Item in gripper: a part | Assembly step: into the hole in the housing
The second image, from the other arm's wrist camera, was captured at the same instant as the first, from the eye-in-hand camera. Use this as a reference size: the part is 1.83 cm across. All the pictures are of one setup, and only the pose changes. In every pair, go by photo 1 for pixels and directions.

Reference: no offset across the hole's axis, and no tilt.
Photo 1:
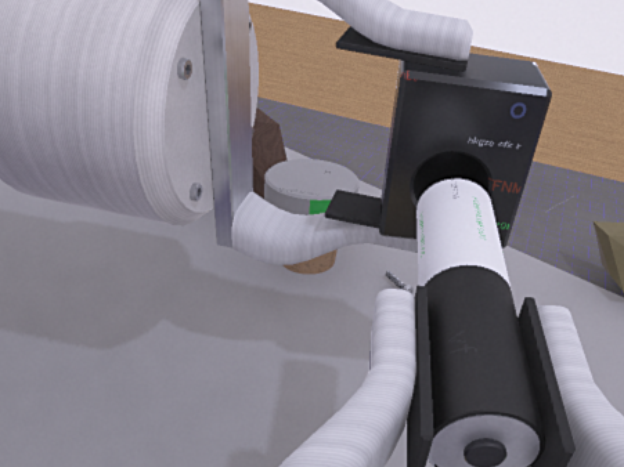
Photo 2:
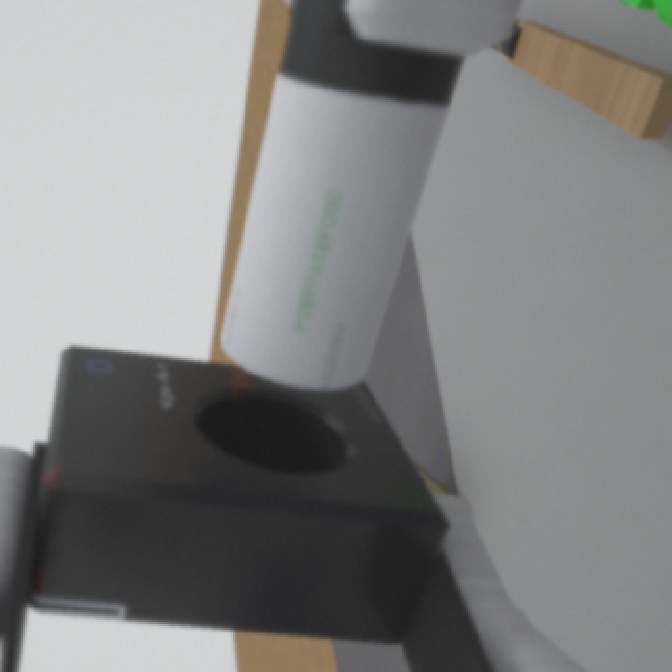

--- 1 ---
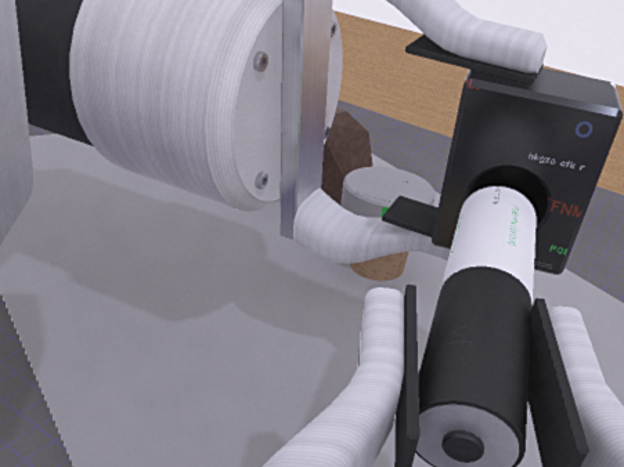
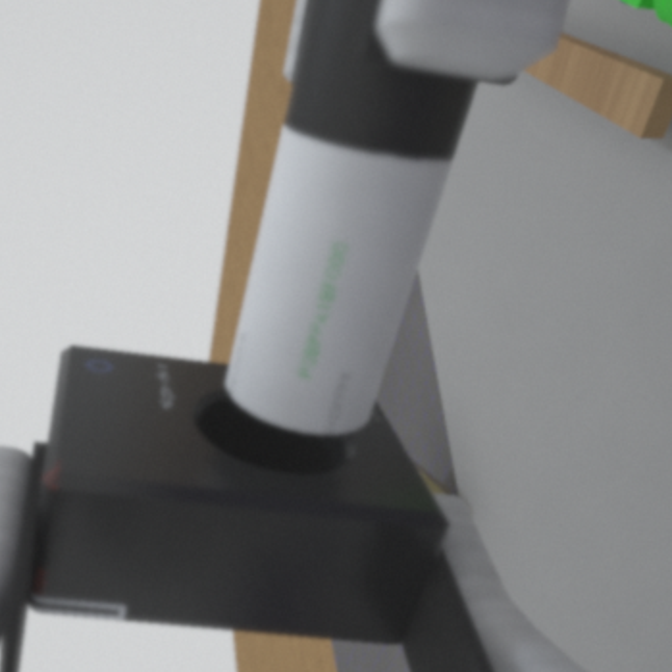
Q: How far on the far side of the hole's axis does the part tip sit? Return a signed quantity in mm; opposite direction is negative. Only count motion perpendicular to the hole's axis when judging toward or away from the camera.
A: 1.2
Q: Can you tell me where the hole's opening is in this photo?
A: (507, 204)
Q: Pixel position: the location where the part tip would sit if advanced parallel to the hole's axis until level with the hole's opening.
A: (499, 207)
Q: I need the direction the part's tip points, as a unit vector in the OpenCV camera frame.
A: [0.22, -0.53, 0.81]

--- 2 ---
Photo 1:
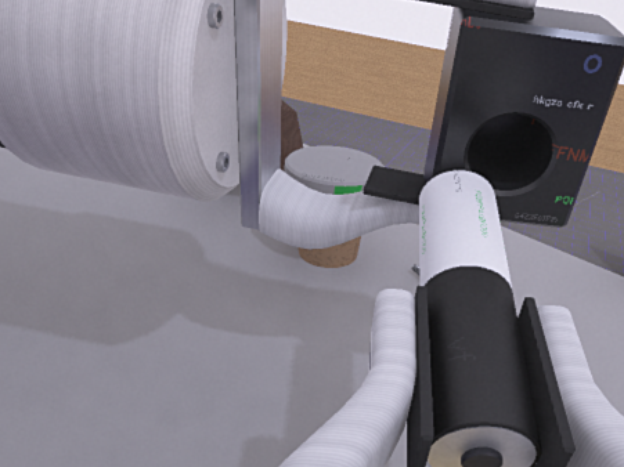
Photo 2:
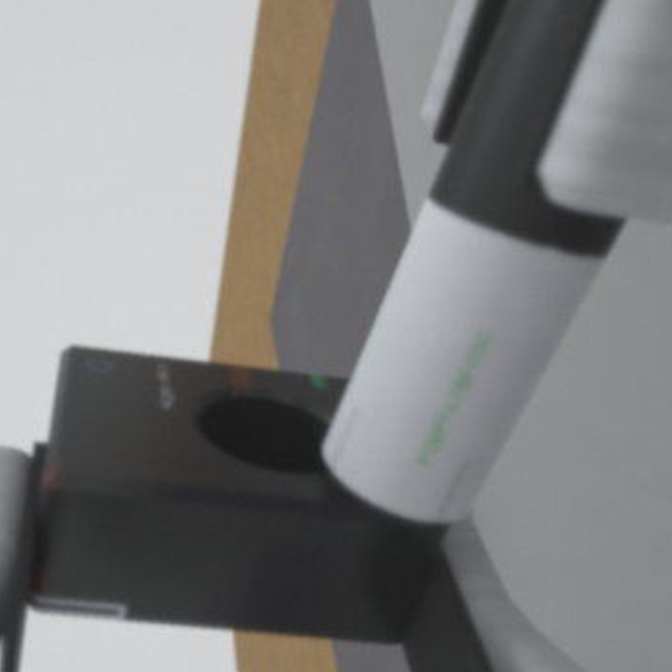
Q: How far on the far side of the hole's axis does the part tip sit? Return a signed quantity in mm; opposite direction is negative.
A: 7.9
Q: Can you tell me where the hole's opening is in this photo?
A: (510, 156)
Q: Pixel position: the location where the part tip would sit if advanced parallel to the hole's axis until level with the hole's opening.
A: (456, 199)
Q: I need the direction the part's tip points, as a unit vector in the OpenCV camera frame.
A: [0.02, -0.64, 0.77]
